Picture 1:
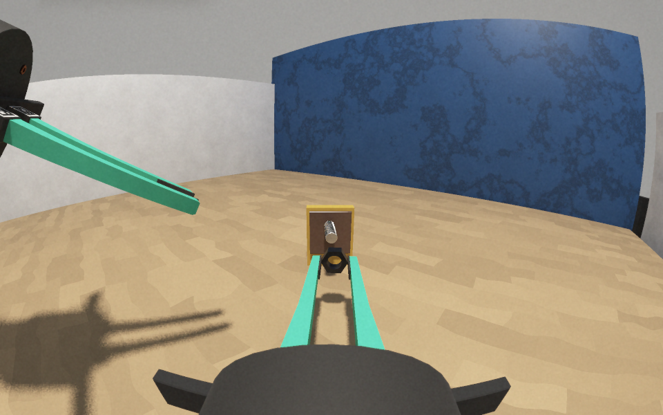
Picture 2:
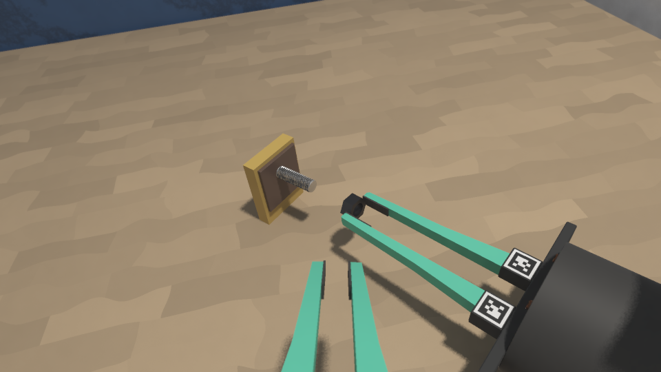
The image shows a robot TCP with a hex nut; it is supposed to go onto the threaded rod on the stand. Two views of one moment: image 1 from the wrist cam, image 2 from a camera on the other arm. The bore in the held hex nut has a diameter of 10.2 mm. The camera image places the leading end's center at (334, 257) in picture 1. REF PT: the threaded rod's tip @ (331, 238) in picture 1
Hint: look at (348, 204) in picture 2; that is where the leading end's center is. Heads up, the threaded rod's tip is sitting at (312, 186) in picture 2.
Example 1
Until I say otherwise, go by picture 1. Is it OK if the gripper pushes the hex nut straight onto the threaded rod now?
Not yet. Swing the hex nut's back end 6 degrees to the right and 4 degrees away from the viewer, pivoting on its leading end. Move the hex nut 0.0026 m toward the viewer. Then push it straight on.
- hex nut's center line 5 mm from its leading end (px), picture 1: (334, 260)
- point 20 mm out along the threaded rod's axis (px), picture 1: (333, 248)
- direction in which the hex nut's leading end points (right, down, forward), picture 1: [0.04, -0.21, 0.98]
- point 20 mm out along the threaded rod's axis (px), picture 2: (335, 196)
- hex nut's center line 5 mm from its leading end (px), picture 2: (354, 207)
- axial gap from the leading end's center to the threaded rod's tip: 0.0313 m
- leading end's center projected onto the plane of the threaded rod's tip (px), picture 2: (313, 188)
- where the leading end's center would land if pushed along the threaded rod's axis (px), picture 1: (331, 241)
